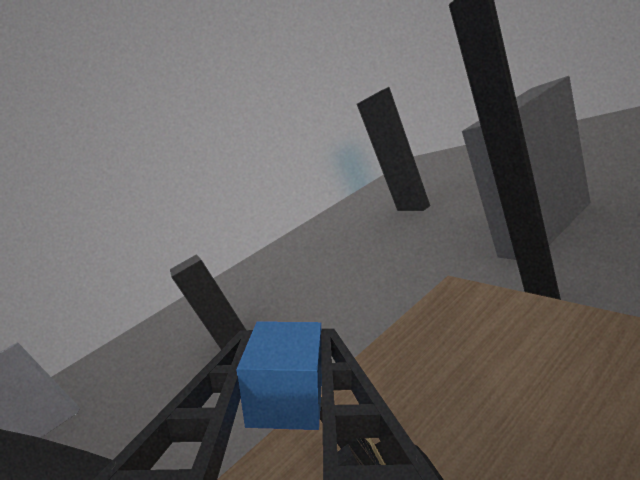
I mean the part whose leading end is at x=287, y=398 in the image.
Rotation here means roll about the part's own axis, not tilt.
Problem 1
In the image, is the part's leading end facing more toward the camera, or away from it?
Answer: away
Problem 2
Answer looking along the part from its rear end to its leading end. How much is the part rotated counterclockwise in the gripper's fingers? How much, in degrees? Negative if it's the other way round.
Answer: -3
